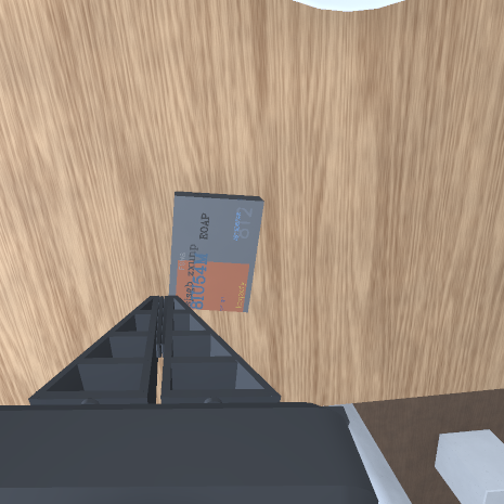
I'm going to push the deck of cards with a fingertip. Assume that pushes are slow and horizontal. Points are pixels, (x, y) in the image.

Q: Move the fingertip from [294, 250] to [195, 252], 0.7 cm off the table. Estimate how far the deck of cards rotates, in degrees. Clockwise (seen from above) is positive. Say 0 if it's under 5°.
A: 0
